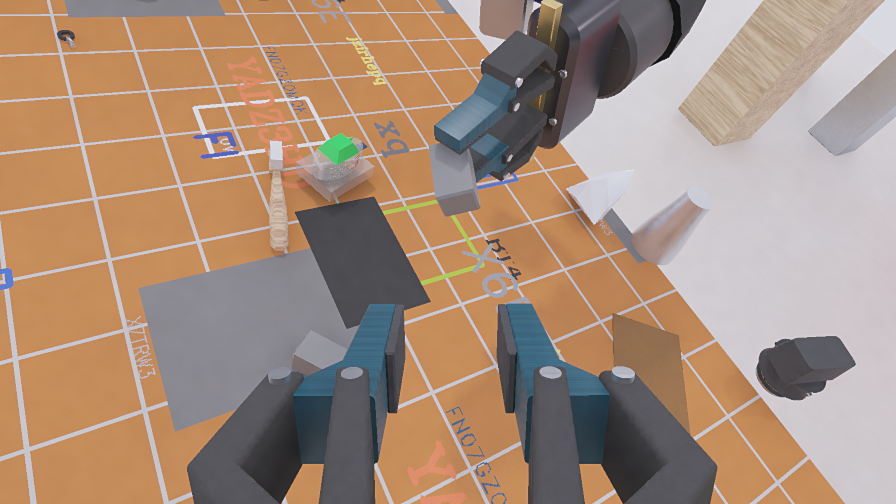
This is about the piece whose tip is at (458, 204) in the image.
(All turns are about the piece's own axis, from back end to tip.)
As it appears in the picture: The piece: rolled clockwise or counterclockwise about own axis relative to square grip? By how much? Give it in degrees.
counterclockwise, 15°
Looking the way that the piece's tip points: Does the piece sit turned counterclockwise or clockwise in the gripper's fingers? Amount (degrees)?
clockwise, 15°
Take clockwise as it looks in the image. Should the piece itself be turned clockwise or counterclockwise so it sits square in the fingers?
clockwise
